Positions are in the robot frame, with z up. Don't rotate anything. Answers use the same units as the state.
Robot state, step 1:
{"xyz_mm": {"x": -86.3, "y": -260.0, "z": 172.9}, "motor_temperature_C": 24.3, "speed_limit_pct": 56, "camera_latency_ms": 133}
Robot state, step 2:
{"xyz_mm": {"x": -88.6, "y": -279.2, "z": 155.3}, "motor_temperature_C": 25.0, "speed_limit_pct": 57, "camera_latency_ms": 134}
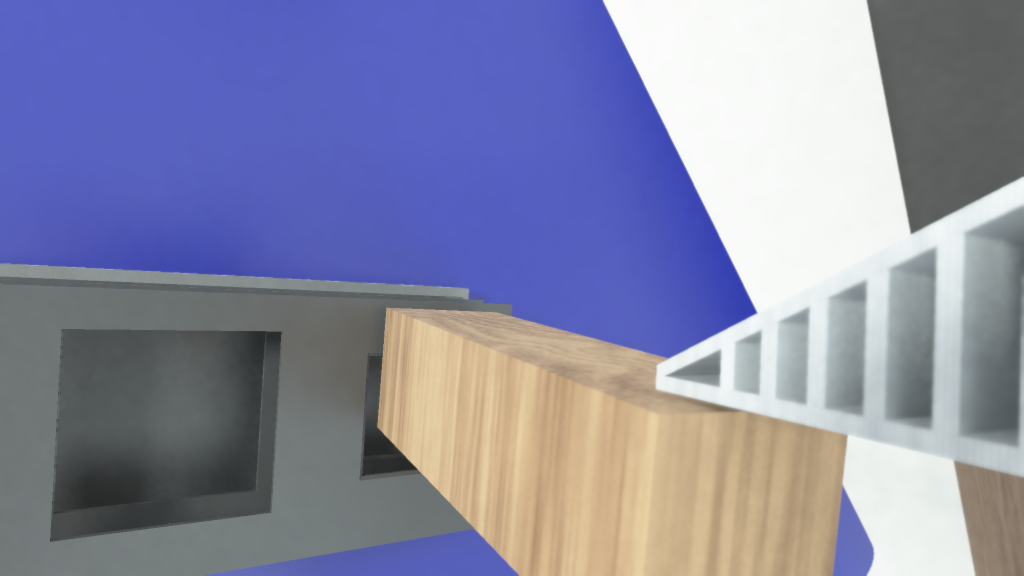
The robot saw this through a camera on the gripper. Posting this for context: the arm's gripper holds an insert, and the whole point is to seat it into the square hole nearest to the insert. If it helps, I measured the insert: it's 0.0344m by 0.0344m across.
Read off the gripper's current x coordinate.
-88.6 mm
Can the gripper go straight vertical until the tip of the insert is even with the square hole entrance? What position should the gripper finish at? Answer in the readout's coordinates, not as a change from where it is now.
{"x": -88.6, "y": -279.2, "z": 150.6}
